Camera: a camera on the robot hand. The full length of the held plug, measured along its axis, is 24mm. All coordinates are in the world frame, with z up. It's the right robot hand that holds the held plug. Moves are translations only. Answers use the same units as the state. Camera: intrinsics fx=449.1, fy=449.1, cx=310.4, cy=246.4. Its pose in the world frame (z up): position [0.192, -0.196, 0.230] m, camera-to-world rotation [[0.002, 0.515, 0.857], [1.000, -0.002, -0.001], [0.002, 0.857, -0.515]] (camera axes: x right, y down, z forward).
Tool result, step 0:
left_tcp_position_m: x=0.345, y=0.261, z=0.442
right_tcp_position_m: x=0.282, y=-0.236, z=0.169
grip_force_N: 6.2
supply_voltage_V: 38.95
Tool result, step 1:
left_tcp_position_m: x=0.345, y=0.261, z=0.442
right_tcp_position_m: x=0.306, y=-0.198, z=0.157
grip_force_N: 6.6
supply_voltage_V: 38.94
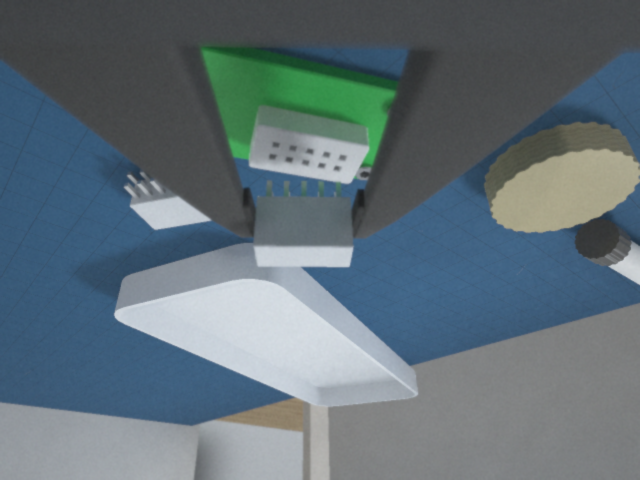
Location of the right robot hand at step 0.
x=0.282, y=-0.236, z=0.169
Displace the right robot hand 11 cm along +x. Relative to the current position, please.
x=0.110, y=0.000, z=0.000
